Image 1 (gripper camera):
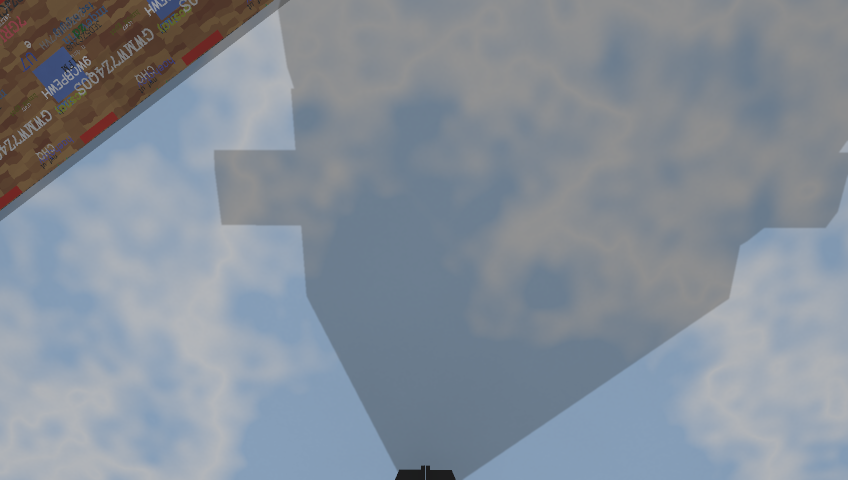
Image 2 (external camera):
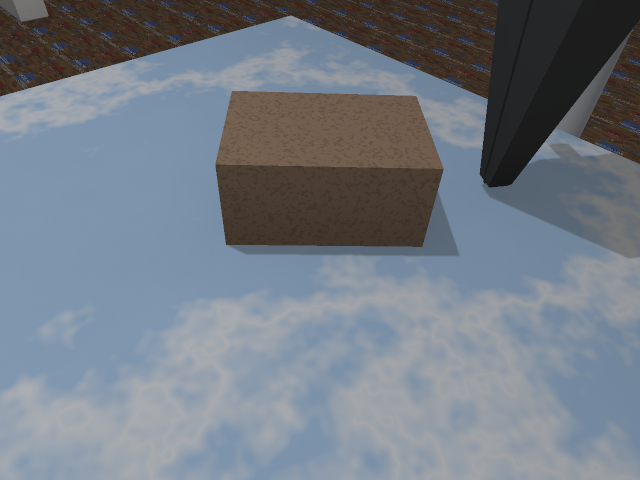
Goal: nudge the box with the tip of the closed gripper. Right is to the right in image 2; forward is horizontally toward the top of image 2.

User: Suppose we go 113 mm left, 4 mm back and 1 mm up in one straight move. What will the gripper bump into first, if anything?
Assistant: The box
